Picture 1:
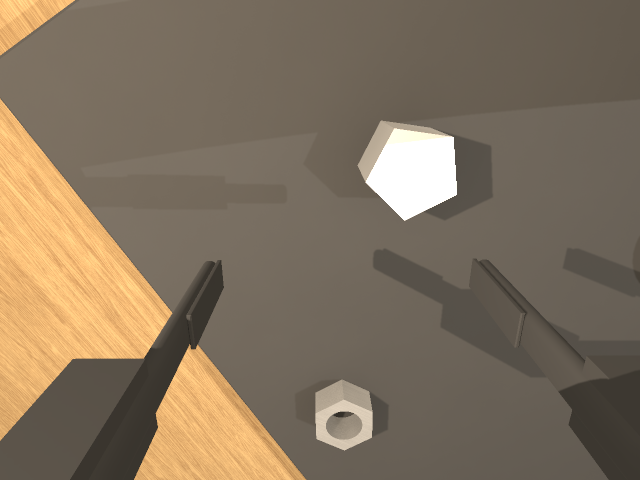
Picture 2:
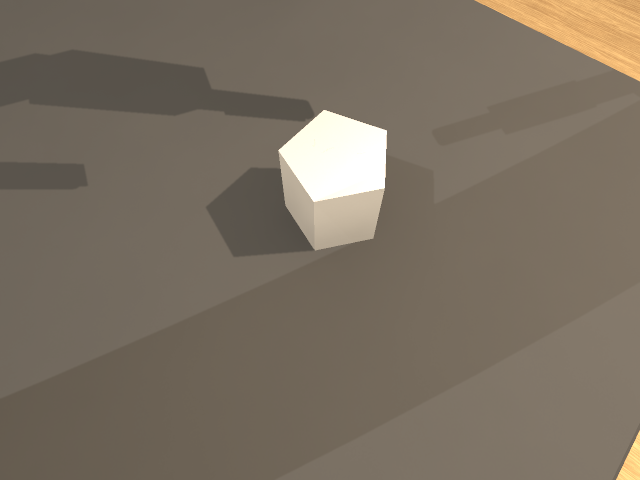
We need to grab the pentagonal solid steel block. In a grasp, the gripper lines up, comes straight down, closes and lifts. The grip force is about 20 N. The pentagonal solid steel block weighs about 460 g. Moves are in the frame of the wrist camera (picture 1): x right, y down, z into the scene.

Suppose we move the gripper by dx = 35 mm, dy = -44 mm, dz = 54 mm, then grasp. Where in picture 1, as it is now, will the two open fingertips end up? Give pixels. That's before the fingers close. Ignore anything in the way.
(320, 174) and (501, 173)

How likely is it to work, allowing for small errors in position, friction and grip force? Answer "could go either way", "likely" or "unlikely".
could go either way

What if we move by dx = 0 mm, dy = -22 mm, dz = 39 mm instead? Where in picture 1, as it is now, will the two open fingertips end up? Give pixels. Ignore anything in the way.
(243, 218) and (438, 217)

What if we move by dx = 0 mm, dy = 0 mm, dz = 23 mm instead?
(235, 269) and (450, 268)
